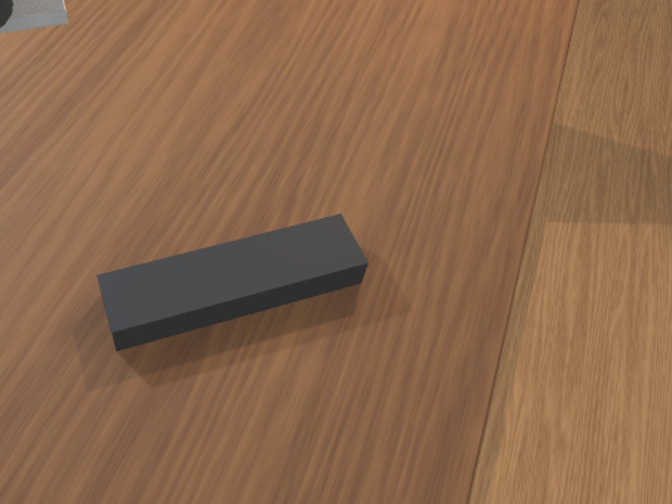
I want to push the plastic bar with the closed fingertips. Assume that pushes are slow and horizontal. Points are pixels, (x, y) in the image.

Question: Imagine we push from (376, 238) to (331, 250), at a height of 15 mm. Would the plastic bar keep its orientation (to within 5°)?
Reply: Yes
